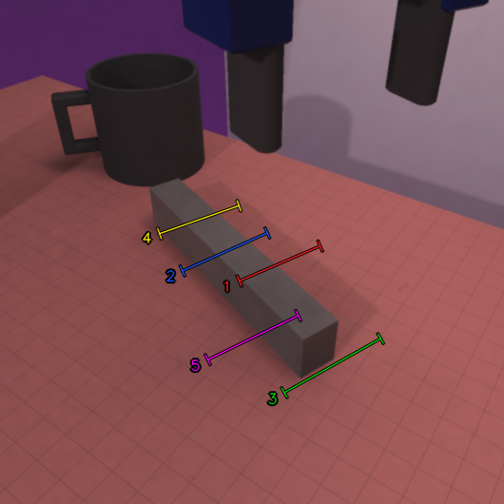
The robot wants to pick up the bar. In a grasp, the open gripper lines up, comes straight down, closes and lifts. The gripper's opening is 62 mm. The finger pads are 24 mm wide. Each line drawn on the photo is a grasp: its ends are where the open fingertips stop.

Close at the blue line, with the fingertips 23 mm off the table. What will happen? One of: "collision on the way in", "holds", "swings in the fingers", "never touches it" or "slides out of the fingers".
holds
